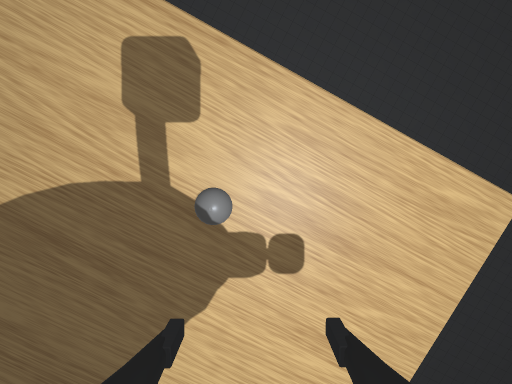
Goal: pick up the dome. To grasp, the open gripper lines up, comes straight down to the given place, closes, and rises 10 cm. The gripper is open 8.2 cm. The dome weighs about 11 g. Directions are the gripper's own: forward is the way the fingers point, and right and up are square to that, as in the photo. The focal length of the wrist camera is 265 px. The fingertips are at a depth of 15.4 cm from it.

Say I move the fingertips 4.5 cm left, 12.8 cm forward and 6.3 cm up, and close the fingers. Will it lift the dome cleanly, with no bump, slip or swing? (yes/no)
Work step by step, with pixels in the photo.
Open fingertips: (172, 196) and (251, 196)
Their height above the table: 1.3 cm
Way in: clear.
The fingers overlap it by 0.6 cm from their tips.
They meet a corner or a slope.
That's too steep for friction to hold.
Answer: no

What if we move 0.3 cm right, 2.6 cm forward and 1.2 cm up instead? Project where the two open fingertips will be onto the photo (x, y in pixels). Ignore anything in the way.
(199, 287) and (320, 287)

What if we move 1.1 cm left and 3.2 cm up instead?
(164, 274) and (307, 273)

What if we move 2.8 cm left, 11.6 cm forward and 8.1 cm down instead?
(189, 334) and (267, 333)

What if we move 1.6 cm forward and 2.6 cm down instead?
(192, 350) and (318, 349)

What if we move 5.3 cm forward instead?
(202, 286) and (307, 286)

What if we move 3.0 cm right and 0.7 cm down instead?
(235, 338) and (375, 337)

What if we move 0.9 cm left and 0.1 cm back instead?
(168, 328) and (310, 327)
